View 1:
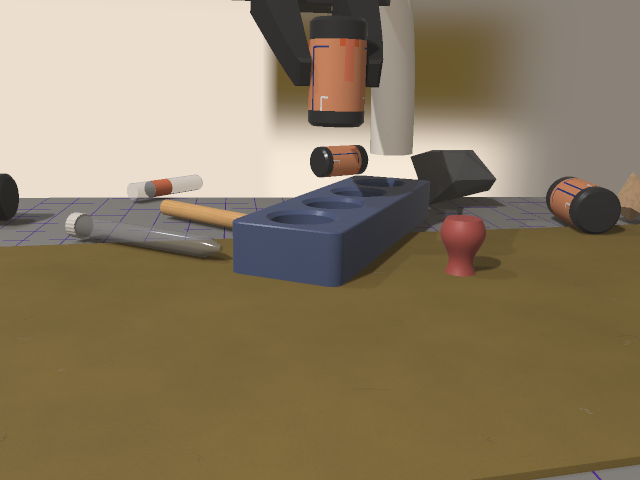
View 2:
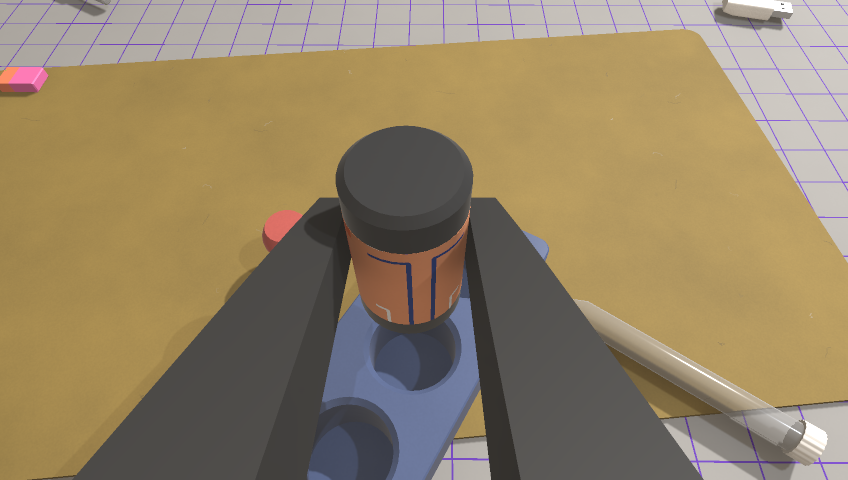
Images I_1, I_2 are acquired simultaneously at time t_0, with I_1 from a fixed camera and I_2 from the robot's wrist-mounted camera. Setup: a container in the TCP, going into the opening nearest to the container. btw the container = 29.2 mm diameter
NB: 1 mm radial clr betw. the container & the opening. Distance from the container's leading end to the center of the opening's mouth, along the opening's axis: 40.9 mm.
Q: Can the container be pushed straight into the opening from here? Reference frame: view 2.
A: Yes. It's lined up and straight, so push it straight in.
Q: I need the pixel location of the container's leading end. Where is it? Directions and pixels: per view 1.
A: [335, 125]
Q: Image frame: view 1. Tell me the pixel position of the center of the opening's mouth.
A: [334, 202]
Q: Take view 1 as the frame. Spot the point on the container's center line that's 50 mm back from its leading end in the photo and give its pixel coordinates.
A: [338, 24]
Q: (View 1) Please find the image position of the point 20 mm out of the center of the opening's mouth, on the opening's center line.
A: [335, 165]
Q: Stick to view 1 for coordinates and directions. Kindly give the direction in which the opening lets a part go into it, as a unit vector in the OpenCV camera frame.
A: [-0.02, 0.97, 0.24]
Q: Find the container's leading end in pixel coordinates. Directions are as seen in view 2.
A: [410, 290]
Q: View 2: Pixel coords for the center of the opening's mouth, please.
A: [412, 346]
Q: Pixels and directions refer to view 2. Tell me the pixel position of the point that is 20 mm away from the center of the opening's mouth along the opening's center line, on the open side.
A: [411, 321]
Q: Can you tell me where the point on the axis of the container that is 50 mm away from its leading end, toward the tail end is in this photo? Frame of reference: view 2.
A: [404, 177]
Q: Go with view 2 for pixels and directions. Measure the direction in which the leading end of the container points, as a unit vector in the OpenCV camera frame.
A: [0.00, 0.56, 0.83]
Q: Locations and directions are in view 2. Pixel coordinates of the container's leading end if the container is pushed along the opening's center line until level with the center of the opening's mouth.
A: [413, 345]
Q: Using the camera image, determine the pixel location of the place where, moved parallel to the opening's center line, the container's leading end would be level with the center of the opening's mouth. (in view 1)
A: [333, 202]
